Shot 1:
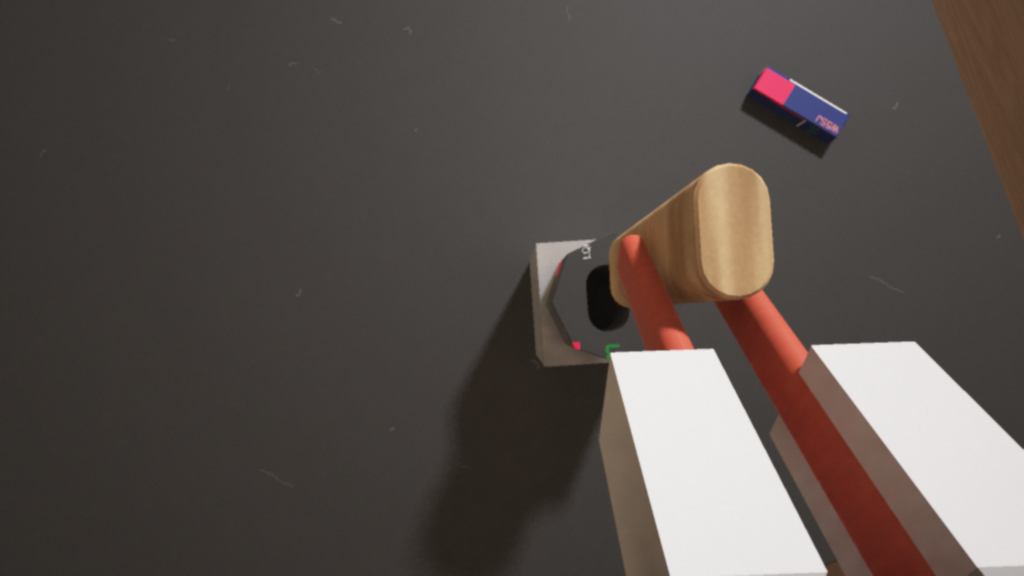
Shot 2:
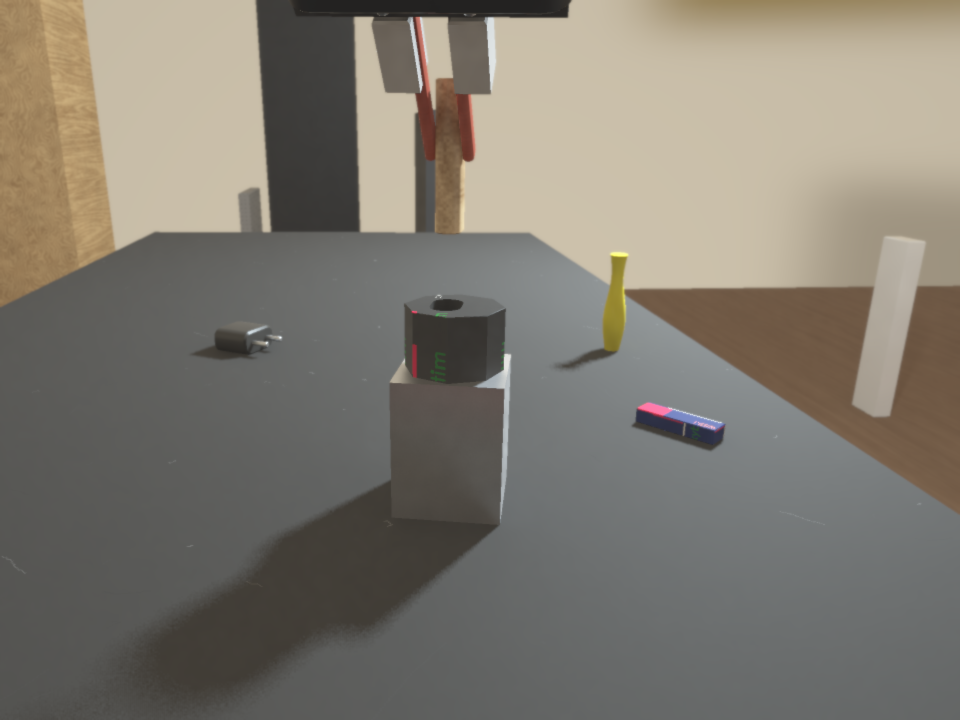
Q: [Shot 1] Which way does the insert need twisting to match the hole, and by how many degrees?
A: Counterclockwise, 2°
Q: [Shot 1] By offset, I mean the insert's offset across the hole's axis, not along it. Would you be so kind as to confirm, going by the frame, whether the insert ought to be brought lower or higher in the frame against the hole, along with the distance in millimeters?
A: Lower, 7.1 mm
